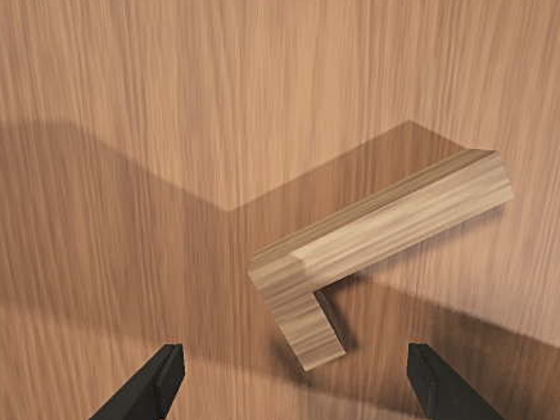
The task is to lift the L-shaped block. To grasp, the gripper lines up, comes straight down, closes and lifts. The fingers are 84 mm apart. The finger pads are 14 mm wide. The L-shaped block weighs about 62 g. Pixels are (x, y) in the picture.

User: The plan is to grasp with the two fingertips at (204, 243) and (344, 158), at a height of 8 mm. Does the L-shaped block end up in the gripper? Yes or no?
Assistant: No
